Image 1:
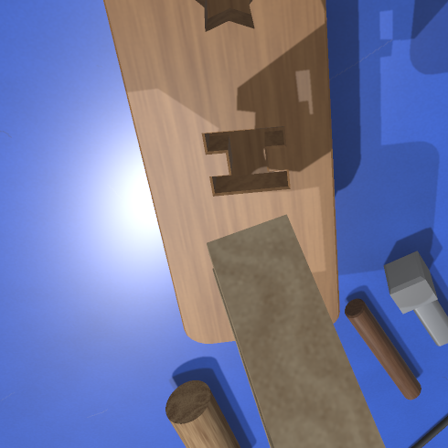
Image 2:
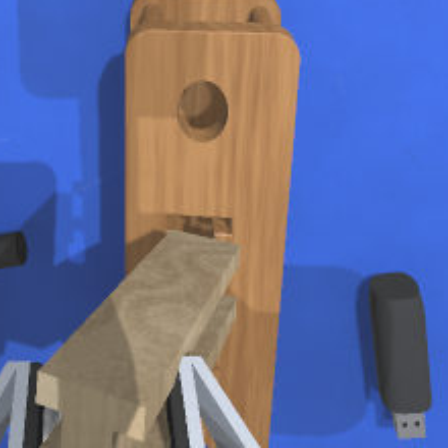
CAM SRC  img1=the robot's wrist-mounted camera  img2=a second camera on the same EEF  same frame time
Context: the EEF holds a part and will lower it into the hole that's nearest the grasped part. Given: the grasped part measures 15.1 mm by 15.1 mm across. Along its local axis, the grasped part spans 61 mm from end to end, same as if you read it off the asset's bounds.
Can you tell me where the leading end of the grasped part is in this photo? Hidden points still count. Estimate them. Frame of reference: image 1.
(249, 246)
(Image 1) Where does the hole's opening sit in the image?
(247, 162)
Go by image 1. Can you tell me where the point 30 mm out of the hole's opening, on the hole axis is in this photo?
(243, 271)
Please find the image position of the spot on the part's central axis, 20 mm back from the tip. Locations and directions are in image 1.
(286, 345)
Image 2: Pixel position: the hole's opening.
(197, 244)
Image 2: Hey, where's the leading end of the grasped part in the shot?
(202, 272)
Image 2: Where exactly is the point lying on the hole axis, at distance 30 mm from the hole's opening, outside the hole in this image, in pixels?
(204, 351)
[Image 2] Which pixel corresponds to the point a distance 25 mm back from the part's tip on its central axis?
(168, 323)
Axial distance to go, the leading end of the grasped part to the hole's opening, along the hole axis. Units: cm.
1.69 cm
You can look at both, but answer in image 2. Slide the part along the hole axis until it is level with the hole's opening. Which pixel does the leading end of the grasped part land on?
(199, 219)
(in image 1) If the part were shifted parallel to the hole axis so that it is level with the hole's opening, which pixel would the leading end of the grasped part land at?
(251, 189)
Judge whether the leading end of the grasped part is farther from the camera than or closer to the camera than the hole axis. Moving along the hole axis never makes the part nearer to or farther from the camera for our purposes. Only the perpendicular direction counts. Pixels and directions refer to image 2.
Closer
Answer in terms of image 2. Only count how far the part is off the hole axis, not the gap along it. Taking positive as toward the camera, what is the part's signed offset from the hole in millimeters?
+7.2 mm
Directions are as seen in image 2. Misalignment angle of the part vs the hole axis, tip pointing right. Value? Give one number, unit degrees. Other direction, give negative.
16
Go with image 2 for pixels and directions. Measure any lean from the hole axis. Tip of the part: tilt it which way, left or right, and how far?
16° to the left
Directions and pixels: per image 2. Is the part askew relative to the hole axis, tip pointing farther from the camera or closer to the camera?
Farther
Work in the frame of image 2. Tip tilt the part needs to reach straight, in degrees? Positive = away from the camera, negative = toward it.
-22°
